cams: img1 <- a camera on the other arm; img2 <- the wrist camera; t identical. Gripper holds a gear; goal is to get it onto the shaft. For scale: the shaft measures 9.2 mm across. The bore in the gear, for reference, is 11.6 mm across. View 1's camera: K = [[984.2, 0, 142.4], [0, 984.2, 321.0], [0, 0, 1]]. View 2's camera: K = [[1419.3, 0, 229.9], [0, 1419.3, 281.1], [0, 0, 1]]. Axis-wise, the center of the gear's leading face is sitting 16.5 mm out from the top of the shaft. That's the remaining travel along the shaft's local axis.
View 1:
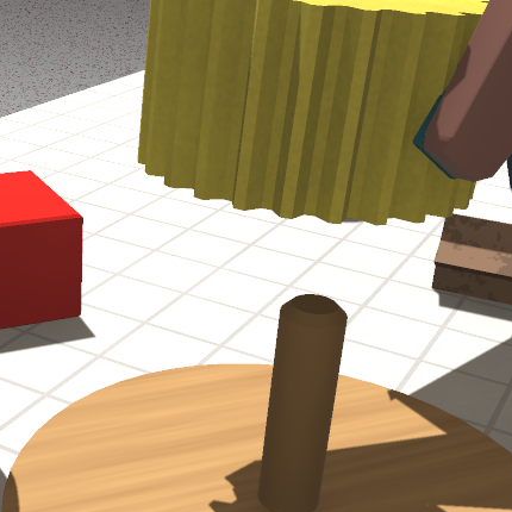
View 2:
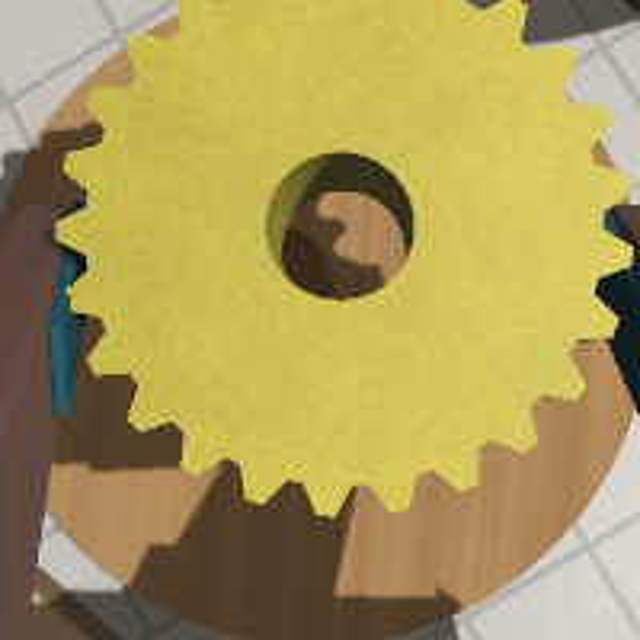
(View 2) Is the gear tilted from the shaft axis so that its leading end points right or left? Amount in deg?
left, 1°

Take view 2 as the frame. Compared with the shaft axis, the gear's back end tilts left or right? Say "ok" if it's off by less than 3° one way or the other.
ok

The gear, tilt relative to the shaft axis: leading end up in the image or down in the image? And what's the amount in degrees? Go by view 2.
up, 3°

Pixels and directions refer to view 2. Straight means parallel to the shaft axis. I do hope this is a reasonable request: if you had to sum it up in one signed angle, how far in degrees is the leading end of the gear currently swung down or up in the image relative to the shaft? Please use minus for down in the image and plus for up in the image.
+3°

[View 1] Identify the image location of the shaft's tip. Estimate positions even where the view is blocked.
(314, 304)

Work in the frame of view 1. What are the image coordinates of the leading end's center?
(301, 171)

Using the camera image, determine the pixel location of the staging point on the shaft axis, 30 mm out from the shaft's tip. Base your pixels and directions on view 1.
(345, 84)

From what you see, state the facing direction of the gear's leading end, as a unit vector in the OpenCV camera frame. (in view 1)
[-0.08, 0.91, 0.40]

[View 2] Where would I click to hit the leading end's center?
(343, 252)

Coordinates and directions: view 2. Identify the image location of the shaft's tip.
(280, 267)

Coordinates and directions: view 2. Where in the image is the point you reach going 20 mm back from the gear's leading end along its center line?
(340, 230)

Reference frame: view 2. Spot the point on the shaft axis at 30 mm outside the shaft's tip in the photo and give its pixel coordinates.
(252, 221)

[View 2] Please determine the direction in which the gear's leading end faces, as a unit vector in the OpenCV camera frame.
[0.09, 0.07, 0.99]

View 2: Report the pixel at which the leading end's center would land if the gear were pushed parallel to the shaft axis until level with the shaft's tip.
(348, 274)

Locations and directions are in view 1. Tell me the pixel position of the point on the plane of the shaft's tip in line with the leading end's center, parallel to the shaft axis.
(288, 282)

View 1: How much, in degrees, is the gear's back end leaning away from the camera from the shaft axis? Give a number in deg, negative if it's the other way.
3

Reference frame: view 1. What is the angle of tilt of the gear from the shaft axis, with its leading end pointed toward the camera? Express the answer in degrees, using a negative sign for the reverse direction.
3
